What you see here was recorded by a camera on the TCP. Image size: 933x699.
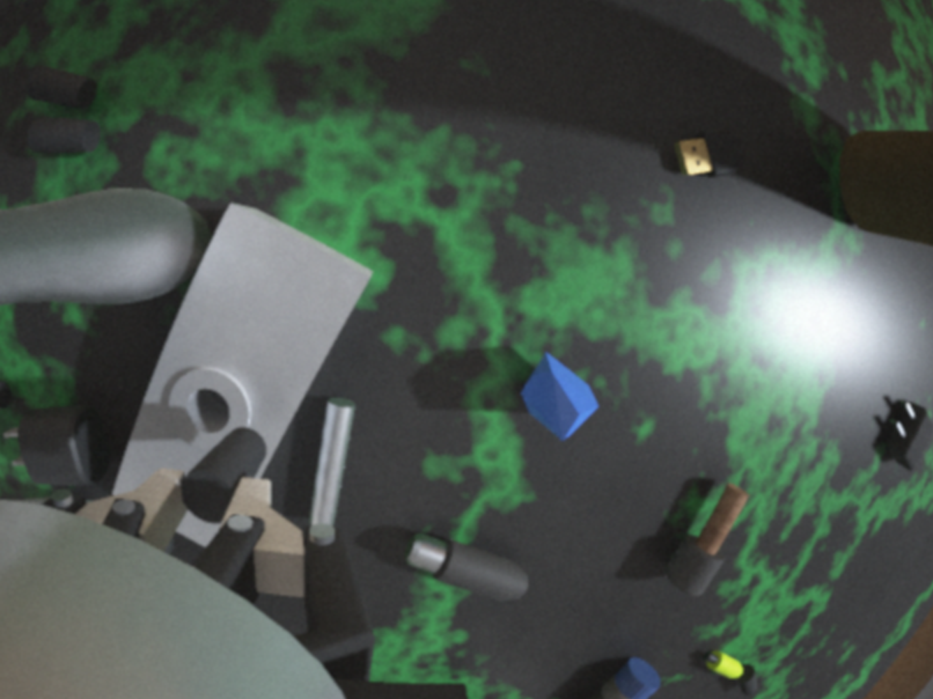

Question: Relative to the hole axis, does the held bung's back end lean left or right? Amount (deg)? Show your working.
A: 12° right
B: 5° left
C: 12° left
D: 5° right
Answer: Tip at [246, 447]
20 mm back along its center line: [217, 485]
If it were straight, that would be at [224, 481]
The difference has a component of 7.8 px left
At about 4.07 px/mm, that's 7.8 / 4.07 = 1.9 mm
Its back end leans asin(1.9 / 20) = 5° that way, so its tip points right
=> B
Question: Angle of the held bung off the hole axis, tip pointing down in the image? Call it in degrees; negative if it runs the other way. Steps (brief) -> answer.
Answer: Tip at [246, 447]
20 mm back along its center line: [217, 485]
If it were straight, that would be at [224, 481]
The difference has a component of 4.0 px down in the image
At about 3.89 px/mm, that's 4.0 / 3.89 = 1.0 mm
Its back end leans asin(1.0 / 20) = 3° that way, so its tip points up in the image
=> -3
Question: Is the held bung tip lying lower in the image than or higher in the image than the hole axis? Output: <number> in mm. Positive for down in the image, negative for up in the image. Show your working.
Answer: Tip at [246, 447], hole at [207, 411]
Gap along the axis ≈ 14.5 mm
Pushed straight in, it lands at [259, 427]
Its miss has a component of 15.4 px down in the image
Scale that way ≈ 3.22 px/mm
Offset = 15.4 / 3.22 = 4.8 mm
=> 4.8
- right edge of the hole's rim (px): [229, 411]
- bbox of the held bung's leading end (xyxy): [226, 426, 266, 466]
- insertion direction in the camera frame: [0.02, -0.32, 0.95]
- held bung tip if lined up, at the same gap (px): [190, 429]
